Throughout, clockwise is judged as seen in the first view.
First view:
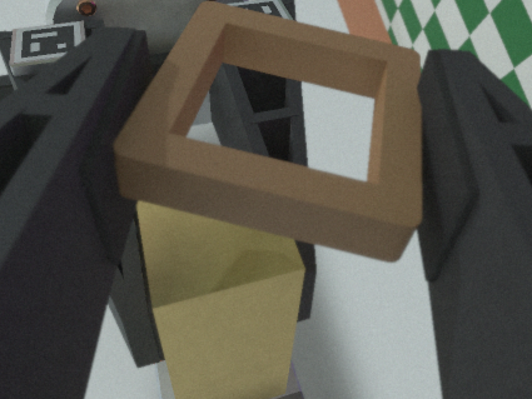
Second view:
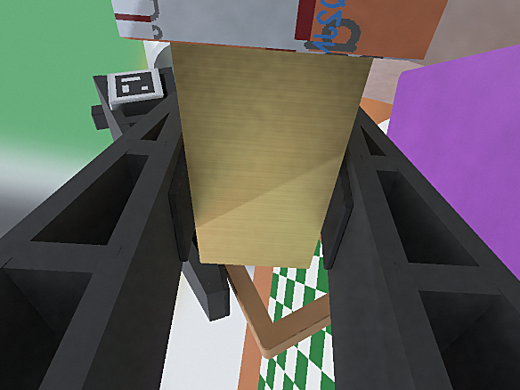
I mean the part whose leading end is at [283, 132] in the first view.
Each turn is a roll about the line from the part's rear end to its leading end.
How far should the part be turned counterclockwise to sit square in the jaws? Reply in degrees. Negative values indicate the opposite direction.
9
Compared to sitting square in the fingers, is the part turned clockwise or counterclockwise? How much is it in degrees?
9° clockwise
